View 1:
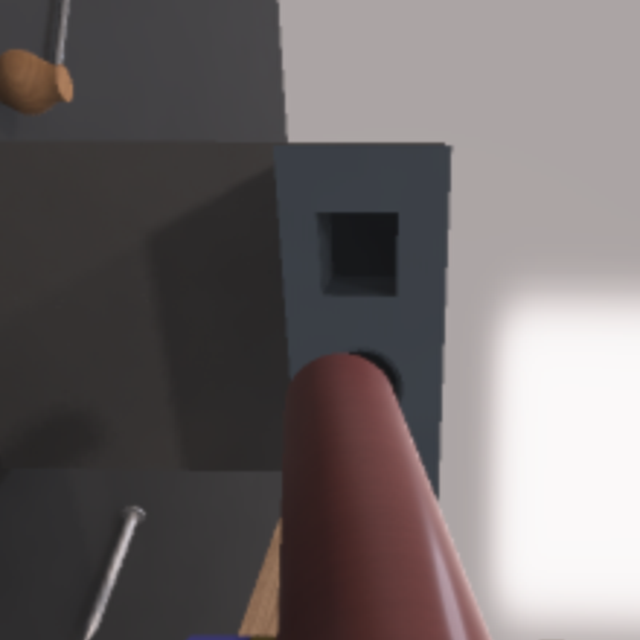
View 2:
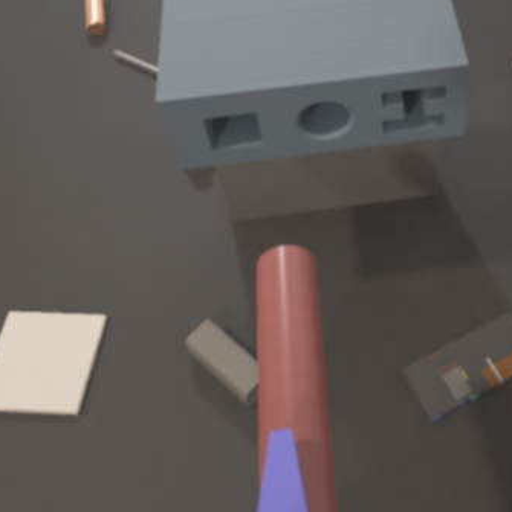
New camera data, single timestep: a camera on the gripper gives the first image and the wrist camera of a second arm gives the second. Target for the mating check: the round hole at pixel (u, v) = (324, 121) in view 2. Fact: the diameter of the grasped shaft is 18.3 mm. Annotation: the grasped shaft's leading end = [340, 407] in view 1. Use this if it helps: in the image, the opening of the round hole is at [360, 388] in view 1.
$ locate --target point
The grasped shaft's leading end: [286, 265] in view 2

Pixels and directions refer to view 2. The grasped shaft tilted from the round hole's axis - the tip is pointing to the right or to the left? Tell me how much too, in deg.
0 degrees
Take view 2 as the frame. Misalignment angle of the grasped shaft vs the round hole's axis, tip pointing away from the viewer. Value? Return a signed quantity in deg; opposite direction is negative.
9
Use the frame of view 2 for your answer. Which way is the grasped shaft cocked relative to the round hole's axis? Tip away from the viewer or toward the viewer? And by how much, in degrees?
9 degrees away
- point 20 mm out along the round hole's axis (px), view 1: [354, 417]
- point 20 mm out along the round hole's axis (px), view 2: [329, 166]
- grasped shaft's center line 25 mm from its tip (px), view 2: [289, 333]
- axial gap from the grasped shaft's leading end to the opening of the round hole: 56.7 mm
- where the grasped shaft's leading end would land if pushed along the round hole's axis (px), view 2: [278, 124]
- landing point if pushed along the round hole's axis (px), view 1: [363, 324]
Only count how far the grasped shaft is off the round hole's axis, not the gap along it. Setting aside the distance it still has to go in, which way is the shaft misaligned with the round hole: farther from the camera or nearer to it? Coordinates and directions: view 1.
Nearer
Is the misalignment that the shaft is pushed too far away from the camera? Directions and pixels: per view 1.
No
